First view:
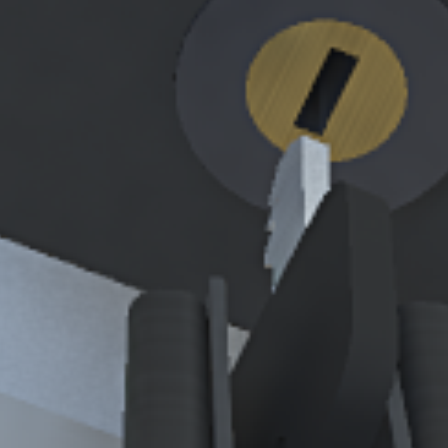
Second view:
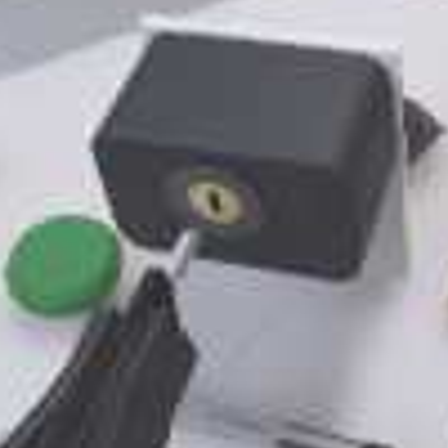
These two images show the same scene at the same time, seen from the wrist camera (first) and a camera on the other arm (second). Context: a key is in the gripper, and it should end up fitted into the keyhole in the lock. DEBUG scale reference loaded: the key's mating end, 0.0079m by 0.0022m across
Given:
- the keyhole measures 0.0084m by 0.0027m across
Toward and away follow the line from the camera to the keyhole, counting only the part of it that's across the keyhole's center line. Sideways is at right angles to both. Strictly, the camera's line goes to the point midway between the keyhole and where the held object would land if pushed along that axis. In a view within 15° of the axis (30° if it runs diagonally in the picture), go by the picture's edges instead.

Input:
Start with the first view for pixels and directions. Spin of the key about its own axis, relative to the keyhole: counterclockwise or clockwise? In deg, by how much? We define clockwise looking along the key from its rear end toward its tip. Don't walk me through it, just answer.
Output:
Clockwise, 1°

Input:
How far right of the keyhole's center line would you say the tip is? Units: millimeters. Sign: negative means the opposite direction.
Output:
-2.9

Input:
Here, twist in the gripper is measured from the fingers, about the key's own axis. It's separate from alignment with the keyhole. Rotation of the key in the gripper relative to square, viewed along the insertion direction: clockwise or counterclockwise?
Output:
Clockwise

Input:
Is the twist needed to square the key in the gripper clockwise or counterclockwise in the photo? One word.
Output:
counterclockwise

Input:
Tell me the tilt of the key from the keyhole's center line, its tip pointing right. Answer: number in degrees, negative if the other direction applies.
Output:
2

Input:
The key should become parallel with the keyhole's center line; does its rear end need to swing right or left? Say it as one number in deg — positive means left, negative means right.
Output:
-2

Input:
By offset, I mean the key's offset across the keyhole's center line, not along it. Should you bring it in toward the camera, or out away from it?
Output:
In toward the camera
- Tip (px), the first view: [296, 159]
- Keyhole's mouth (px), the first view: [326, 91]
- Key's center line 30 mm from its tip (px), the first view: [295, 394]
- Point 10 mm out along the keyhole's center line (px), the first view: [331, 154]
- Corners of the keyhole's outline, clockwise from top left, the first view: [330, 46], [359, 57], [321, 136], [292, 125]
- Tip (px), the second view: [195, 234]
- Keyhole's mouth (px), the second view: [215, 202]
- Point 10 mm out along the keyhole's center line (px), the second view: [201, 231]
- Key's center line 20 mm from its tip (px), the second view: [164, 296]
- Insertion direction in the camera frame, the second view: [0.23, -0.74, 0.64]
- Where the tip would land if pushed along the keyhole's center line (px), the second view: [207, 206]
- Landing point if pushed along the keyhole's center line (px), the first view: [293, 100]
